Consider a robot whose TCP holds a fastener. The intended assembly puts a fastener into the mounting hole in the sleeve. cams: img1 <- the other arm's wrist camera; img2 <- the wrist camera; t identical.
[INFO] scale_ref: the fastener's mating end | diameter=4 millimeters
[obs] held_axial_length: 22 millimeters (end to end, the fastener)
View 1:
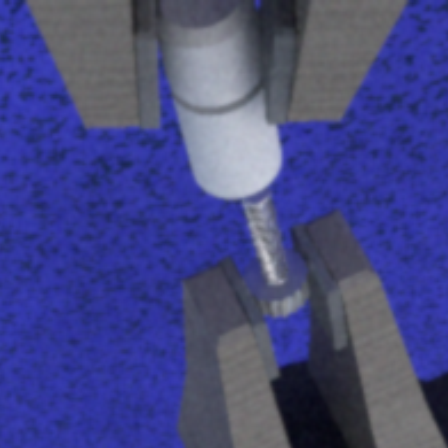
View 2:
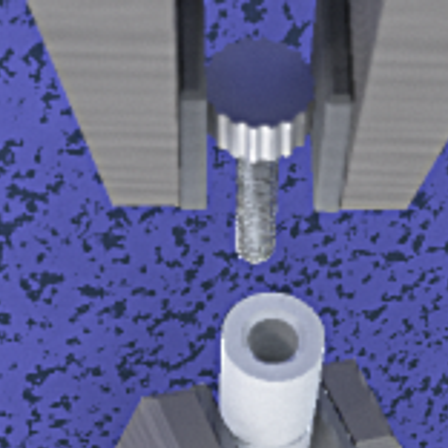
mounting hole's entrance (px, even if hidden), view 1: (236, 161)
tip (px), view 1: (255, 192)
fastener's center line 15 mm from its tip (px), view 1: (272, 261)
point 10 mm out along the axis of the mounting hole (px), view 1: (248, 215)
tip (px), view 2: (255, 246)
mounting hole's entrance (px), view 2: (273, 336)
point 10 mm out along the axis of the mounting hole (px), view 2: (278, 278)
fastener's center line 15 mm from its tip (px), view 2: (257, 139)
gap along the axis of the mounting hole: 11 mm
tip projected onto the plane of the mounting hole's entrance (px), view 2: (251, 309)
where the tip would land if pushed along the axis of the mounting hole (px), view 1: (243, 135)

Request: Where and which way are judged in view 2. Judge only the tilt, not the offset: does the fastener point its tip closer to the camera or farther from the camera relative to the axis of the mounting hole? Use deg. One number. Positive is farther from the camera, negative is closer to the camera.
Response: 0

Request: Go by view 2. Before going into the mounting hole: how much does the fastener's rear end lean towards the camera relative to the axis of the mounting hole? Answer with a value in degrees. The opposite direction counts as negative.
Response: 0

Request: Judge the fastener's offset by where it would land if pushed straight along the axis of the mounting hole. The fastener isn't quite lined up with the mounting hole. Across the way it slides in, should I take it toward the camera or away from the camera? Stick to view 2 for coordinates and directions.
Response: toward

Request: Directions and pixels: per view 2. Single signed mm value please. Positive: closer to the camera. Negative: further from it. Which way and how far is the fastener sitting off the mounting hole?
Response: -3

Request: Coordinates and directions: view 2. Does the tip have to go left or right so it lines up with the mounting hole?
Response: right

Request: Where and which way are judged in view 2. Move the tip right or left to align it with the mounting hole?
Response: right
